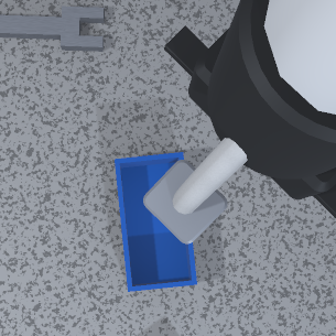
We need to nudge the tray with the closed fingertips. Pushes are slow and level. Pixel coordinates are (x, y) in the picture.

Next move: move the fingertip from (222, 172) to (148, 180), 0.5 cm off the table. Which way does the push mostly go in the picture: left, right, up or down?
left

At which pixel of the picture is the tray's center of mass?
(155, 222)

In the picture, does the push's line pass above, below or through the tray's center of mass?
Above it

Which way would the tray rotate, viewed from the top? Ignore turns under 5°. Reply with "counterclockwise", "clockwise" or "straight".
counterclockwise
